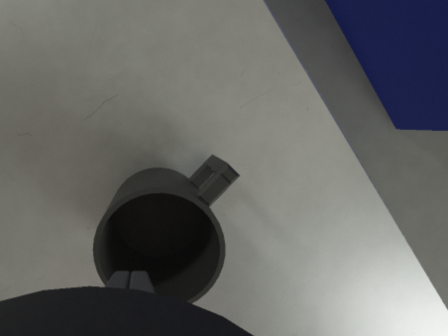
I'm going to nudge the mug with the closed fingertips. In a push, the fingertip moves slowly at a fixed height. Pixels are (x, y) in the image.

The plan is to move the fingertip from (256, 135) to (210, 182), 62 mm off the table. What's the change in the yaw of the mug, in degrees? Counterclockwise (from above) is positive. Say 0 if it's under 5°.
0
